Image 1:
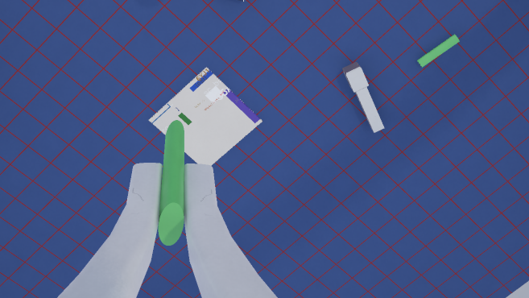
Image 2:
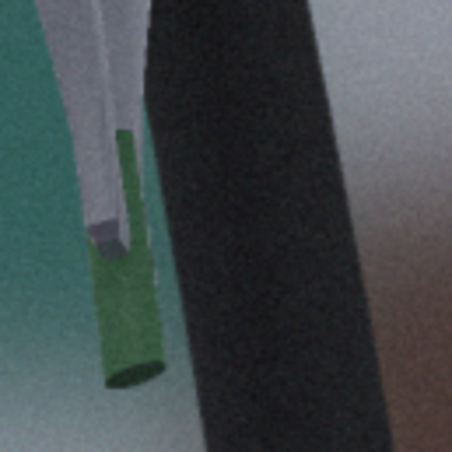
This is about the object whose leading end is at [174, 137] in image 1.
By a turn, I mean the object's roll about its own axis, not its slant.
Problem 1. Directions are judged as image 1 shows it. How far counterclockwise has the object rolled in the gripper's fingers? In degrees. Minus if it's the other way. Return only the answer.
-6
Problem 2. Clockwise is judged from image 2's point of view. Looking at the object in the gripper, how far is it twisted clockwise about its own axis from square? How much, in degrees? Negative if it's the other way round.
-6
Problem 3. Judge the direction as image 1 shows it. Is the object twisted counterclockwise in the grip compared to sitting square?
no
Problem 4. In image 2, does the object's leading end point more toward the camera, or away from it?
toward
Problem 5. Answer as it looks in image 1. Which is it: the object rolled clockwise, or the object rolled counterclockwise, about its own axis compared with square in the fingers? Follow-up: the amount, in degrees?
clockwise, 6°
